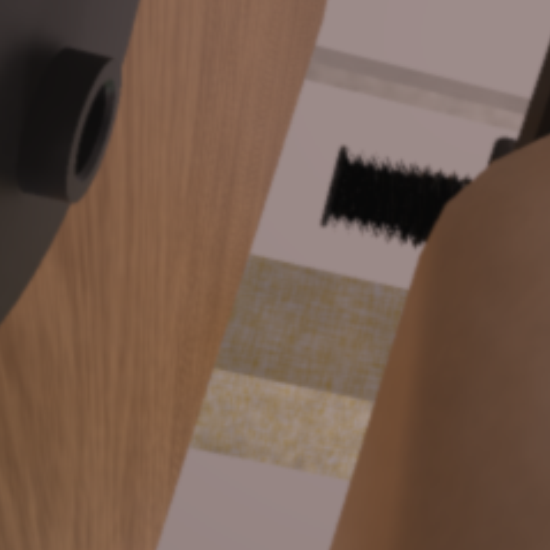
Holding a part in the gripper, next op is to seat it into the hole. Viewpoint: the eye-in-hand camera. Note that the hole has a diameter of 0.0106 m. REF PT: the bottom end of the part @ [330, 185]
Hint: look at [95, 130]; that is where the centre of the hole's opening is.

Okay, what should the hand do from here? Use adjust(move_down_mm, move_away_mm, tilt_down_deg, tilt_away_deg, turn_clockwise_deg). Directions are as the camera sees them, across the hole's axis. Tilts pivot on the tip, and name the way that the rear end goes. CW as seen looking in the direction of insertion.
adjust(0.0, 0.0, 0, 0, 0)
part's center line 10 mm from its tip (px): [414, 205]
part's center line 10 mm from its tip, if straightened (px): [414, 205]
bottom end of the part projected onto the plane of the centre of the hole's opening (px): [95, 130]
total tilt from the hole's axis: 0°
